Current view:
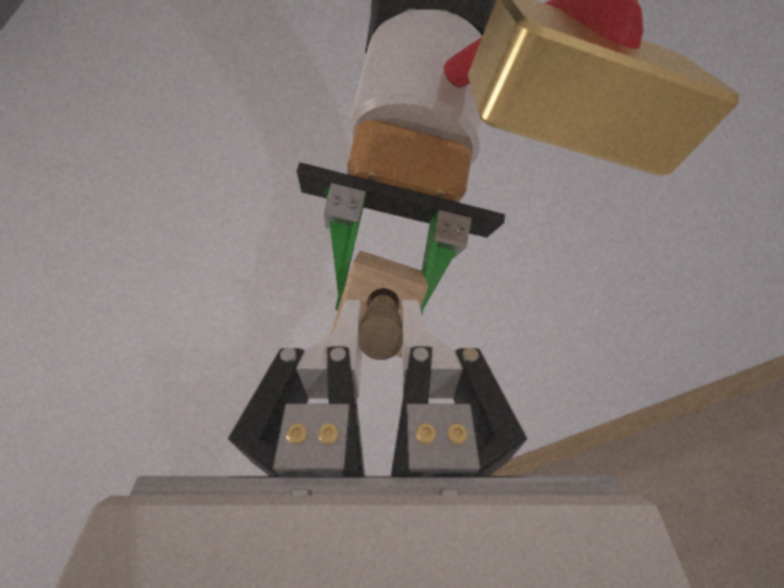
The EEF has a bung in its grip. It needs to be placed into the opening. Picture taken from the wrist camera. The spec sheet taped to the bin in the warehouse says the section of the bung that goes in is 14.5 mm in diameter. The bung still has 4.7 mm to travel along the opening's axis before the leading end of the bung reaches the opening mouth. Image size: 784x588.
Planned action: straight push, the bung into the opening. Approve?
Yes. It's lined up and straight, so push it straight in.
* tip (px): [383, 307]
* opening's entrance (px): [383, 304]
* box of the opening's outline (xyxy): [366, 288, 400, 320]
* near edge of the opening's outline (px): [384, 288]
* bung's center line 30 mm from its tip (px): [381, 332]
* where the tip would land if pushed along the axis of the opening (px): [383, 304]
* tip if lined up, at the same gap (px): [383, 307]
